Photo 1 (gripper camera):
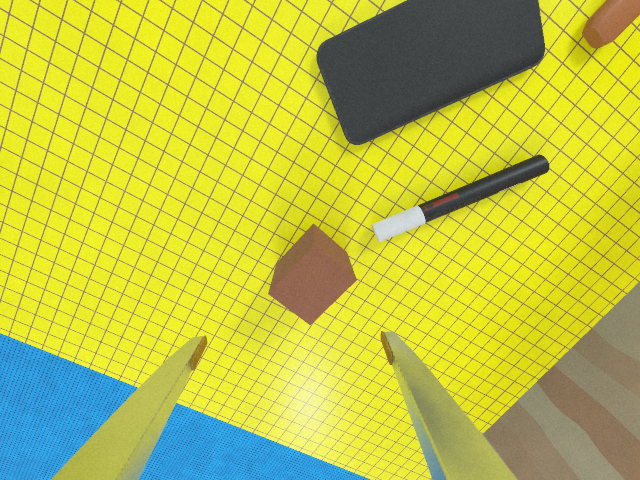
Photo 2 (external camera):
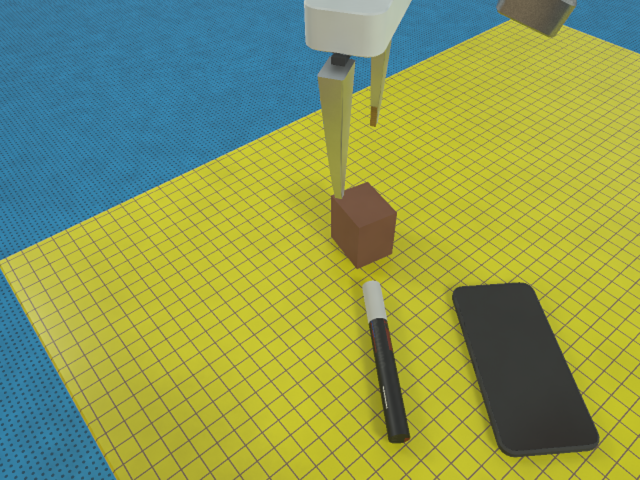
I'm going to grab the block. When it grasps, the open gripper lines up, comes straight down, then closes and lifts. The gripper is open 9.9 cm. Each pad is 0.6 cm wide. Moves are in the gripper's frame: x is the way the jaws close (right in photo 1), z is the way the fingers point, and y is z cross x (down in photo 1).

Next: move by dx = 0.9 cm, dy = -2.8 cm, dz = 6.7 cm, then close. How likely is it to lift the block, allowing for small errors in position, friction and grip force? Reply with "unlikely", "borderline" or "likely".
unlikely
